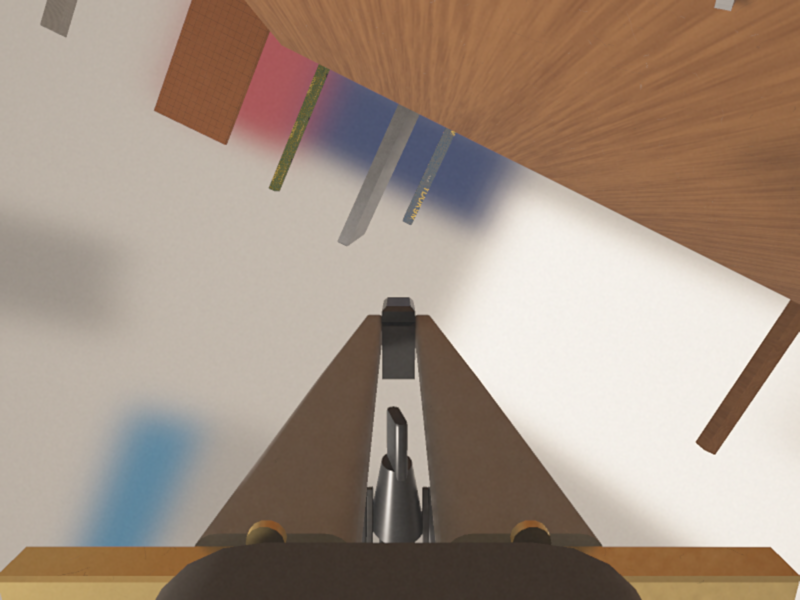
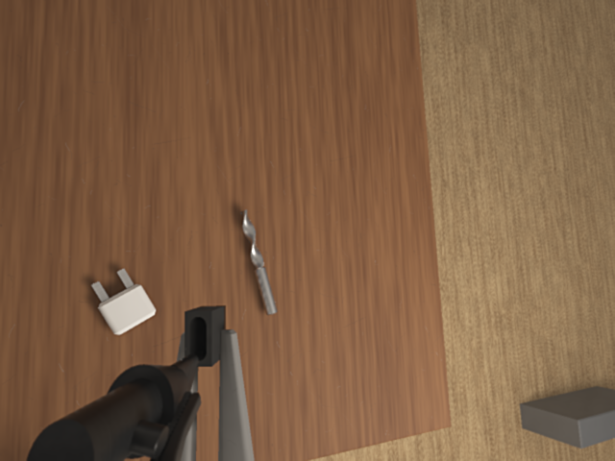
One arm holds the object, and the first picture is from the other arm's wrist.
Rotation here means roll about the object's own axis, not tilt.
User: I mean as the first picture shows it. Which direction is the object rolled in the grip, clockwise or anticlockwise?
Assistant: Anticlockwise
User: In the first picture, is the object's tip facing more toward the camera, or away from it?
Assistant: Toward
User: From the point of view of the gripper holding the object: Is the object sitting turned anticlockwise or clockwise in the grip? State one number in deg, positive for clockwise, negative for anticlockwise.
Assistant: 14.3
